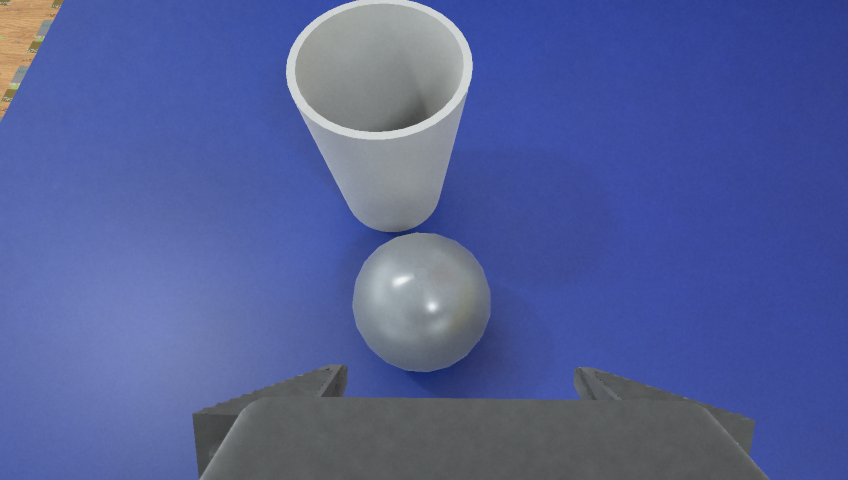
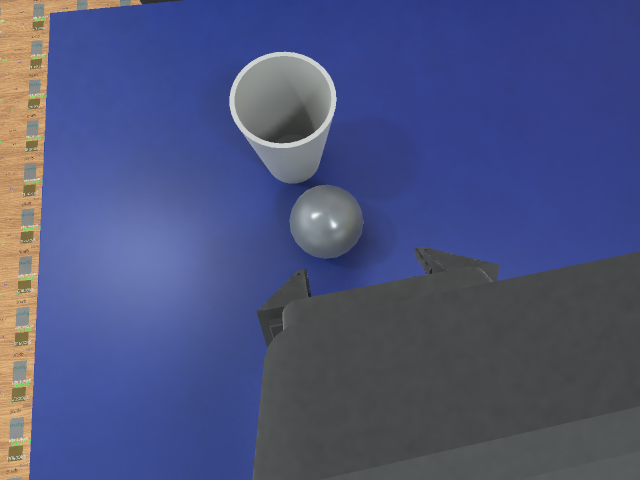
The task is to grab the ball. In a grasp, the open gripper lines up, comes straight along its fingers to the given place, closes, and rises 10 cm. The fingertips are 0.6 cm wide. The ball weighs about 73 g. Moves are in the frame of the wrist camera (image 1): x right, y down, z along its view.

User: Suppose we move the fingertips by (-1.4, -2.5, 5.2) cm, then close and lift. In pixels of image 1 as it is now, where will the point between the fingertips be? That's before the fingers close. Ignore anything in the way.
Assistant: (419, 284)

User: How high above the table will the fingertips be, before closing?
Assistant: 5.1 cm

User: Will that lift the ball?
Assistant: No.
